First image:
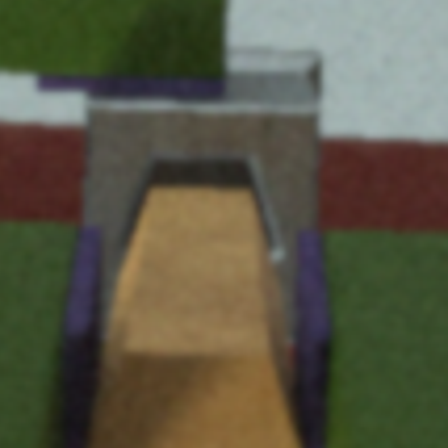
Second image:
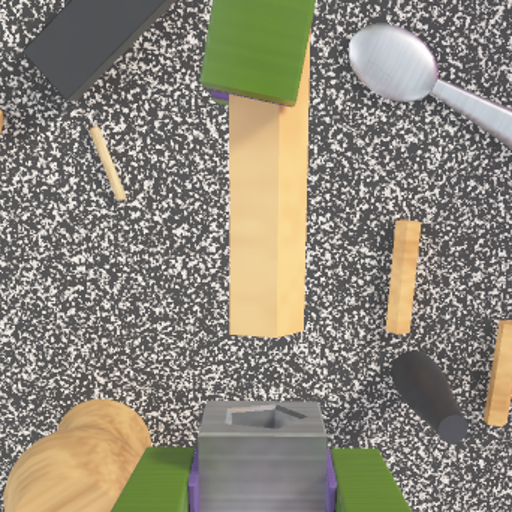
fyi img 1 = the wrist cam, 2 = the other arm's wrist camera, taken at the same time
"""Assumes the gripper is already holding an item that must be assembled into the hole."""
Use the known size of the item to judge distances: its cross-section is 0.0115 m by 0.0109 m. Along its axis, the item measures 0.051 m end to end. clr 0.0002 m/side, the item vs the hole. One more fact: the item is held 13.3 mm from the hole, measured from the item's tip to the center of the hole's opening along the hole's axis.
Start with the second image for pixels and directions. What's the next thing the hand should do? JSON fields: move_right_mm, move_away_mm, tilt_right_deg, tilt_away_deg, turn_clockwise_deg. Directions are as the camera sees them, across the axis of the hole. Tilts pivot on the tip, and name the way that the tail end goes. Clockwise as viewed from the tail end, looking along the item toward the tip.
{"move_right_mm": 0.0, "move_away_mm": 0.0, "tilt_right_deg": 0, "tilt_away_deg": 0, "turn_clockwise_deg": 0}
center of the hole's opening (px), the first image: [200, 224]
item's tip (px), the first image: [199, 256]
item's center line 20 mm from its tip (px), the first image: [198, 315]
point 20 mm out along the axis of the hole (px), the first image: [199, 274]
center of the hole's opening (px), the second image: [262, 416]
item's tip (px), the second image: [263, 330]
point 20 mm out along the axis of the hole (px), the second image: [263, 285]
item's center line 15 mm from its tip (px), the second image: [264, 227]
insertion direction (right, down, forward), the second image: [-0.01, 0.96, 0.28]
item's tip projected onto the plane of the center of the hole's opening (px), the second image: [262, 416]
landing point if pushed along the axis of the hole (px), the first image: [200, 224]
